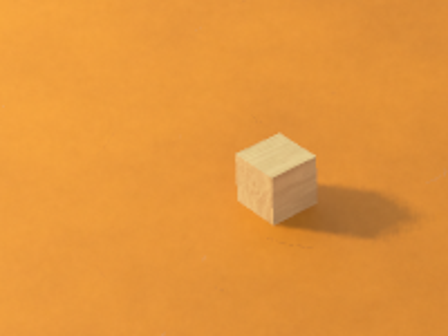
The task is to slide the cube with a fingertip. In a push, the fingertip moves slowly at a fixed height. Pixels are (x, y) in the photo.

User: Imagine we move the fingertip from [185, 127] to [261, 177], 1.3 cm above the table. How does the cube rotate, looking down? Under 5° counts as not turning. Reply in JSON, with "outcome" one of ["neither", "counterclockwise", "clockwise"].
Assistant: {"outcome": "counterclockwise"}
